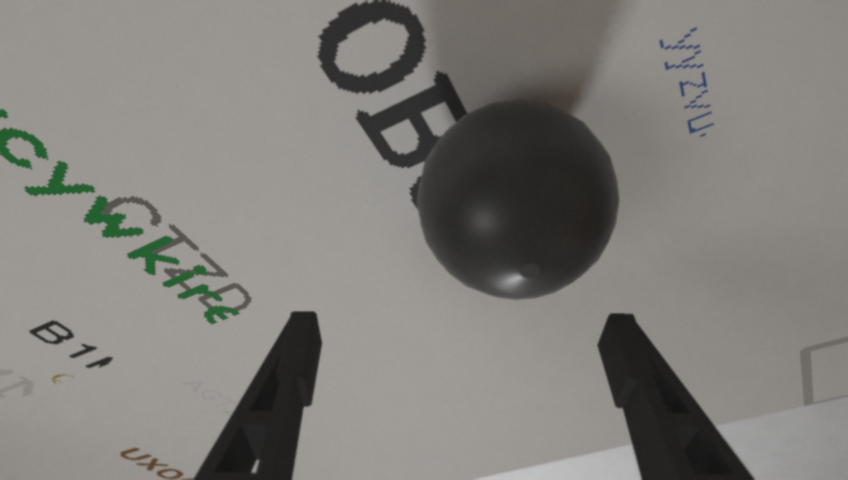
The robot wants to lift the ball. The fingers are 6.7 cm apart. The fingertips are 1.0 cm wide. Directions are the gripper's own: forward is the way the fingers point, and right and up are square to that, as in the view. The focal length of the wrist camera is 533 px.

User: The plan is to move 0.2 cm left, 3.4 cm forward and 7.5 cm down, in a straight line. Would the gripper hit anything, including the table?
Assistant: No

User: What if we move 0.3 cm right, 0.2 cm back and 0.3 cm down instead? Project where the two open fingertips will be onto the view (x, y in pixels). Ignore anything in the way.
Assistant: (334, 342) and (616, 344)

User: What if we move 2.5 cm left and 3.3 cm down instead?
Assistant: (242, 400) and (483, 402)
